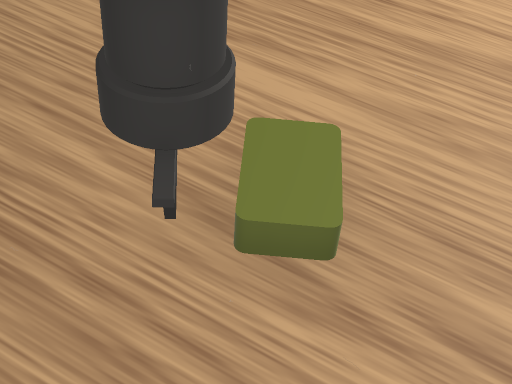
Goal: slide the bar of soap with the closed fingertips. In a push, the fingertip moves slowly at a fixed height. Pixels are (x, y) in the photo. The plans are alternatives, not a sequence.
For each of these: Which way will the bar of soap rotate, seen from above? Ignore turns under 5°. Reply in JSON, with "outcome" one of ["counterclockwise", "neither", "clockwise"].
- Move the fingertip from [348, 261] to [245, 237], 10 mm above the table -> {"outcome": "clockwise"}
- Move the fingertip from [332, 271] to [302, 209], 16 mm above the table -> {"outcome": "neither"}
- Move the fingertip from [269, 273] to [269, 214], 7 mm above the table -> {"outcome": "clockwise"}
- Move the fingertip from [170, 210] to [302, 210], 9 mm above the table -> {"outcome": "counterclockwise"}
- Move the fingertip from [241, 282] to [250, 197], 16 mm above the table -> {"outcome": "clockwise"}
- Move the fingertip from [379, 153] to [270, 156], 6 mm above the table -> {"outcome": "counterclockwise"}
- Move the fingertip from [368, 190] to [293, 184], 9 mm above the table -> {"outcome": "counterclockwise"}
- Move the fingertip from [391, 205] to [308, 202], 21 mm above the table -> {"outcome": "clockwise"}
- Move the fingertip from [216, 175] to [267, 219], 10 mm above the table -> {"outcome": "counterclockwise"}
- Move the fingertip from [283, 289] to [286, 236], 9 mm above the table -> {"outcome": "neither"}
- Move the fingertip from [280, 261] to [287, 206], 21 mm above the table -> {"outcome": "neither"}
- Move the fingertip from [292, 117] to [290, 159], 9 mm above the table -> {"outcome": "neither"}
